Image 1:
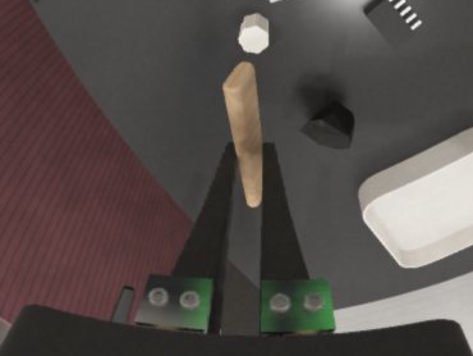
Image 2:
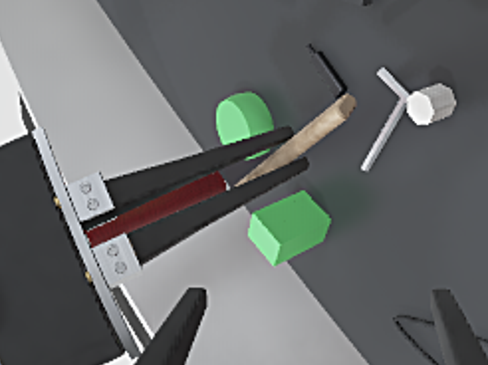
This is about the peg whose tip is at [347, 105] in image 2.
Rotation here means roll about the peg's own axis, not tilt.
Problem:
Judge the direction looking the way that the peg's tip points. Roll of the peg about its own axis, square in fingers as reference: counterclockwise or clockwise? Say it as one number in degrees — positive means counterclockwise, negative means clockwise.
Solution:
-24
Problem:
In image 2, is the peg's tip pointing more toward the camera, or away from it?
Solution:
Toward
